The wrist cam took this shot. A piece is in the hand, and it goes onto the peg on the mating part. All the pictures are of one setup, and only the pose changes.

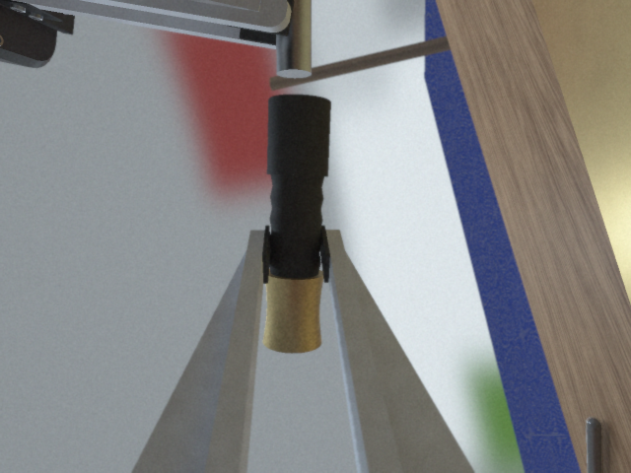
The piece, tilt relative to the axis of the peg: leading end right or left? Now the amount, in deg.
right, 2.1°
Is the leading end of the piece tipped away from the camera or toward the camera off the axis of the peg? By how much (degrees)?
away, 0.5°
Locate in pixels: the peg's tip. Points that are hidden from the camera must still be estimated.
(294, 74)
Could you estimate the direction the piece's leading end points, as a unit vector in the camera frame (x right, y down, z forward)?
[0.04, -0.99, -0.13]

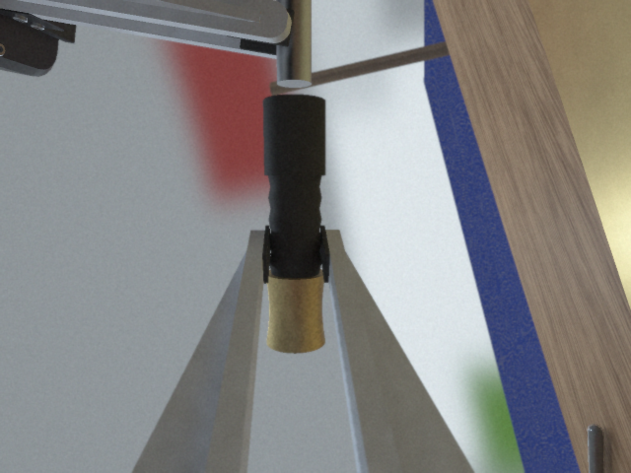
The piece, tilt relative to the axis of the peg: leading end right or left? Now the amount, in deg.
0.0°
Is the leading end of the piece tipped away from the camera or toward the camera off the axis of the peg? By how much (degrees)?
0.0°
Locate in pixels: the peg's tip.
(294, 83)
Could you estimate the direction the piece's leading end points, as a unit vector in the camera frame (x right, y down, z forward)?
[0.00, -0.99, -0.14]
